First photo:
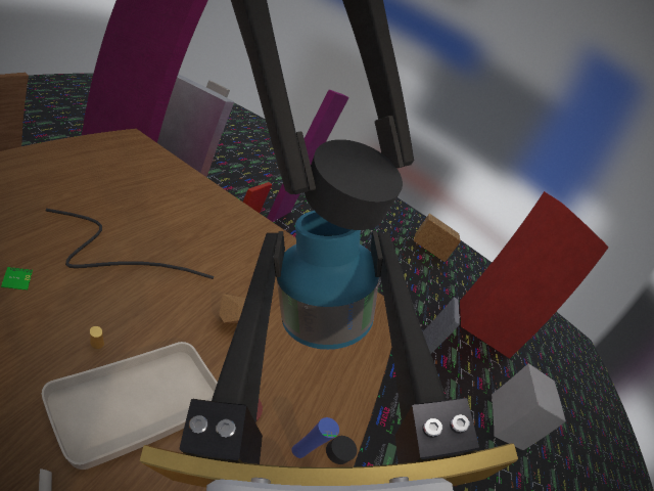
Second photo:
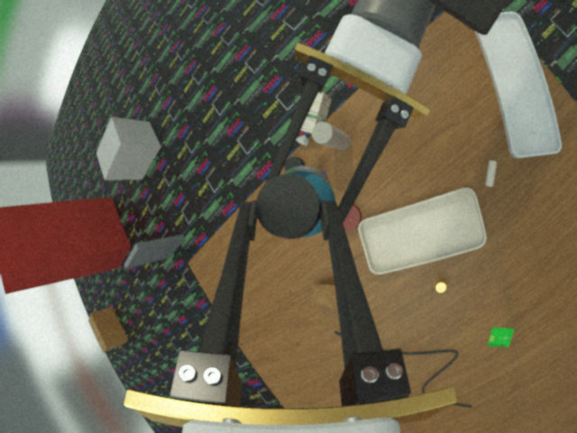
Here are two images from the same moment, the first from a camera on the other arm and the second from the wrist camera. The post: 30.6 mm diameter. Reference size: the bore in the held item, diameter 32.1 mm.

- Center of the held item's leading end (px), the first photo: [346, 196]
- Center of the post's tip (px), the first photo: [328, 222]
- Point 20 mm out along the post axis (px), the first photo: [328, 182]
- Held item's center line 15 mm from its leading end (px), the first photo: [358, 170]
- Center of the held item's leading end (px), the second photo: [292, 209]
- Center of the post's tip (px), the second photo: [300, 215]
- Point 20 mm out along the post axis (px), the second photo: [298, 225]
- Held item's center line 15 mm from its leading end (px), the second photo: [287, 205]
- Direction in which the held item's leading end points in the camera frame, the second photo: [0.20, 0.13, 0.97]
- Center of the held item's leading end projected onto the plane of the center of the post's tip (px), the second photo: [293, 202]
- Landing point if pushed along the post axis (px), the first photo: [345, 229]

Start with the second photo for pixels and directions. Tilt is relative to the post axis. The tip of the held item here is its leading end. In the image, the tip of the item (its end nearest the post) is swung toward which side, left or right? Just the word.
right

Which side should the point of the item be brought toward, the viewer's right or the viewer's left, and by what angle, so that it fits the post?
The viewer's left, 11°

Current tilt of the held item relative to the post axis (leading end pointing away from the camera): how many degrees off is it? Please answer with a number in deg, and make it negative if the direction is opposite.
23

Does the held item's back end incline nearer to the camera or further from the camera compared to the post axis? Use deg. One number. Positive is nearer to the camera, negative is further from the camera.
23

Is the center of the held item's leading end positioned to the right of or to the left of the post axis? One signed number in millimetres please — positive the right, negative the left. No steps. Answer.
-6

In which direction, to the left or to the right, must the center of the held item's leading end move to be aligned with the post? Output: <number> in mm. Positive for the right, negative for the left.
6

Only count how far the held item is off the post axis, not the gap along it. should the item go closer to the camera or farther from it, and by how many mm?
farther from the camera, 8 mm

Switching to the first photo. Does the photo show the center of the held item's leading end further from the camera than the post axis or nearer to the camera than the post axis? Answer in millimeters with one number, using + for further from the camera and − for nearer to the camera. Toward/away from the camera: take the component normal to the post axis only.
-6

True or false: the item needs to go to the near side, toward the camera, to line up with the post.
False

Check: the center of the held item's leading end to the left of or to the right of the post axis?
Right

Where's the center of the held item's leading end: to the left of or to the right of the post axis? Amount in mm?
Right, 8 mm
